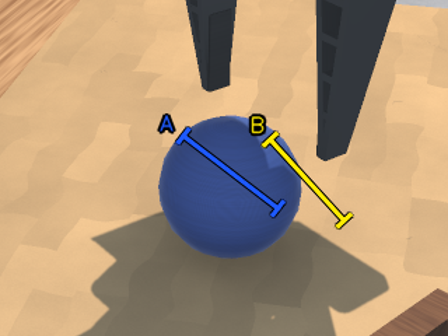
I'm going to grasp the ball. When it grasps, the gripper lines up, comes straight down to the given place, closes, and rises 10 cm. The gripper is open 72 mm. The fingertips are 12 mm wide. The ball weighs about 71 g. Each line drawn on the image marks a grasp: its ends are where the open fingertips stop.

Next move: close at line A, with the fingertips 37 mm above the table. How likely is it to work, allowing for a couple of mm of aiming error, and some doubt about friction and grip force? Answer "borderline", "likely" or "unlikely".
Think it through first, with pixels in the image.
Open fingertips: (183, 135) and (277, 208)
Way in: clear.
The fingers overlap it by 24 mm from their tips.
Width at the pads: 58 mm
Once gripped, the pads press on it about 10° from head-on.
Weight: about 71 g
Center of mass: (229, 186), 1 mm horizontally from the middle of where it's gripped
The pads can hold that.
Answer: likely
